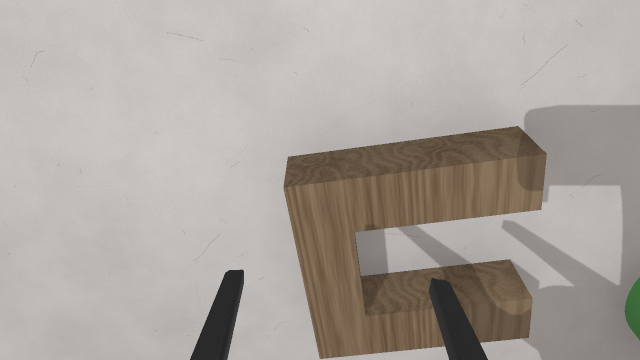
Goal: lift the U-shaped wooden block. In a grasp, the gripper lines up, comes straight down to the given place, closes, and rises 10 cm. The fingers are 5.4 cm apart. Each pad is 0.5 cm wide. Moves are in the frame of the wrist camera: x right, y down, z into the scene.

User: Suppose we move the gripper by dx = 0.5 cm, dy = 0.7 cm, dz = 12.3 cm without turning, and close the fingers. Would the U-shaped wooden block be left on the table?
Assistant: No.

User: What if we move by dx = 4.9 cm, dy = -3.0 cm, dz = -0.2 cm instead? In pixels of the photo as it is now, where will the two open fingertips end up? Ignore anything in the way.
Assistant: [416, 171] and [602, 180]

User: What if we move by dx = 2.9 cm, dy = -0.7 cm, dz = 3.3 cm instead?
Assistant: [339, 236] and [488, 243]

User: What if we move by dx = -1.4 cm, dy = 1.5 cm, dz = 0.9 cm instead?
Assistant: [202, 316] and [376, 324]

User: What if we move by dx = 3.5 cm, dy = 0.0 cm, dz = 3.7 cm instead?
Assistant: [354, 255] and [499, 261]

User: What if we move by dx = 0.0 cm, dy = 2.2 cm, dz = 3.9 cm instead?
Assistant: [261, 312] and [404, 318]

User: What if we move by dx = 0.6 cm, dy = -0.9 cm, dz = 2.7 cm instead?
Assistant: [273, 235] and [428, 242]

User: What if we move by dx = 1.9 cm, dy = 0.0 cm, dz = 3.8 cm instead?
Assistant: [311, 254] and [454, 261]
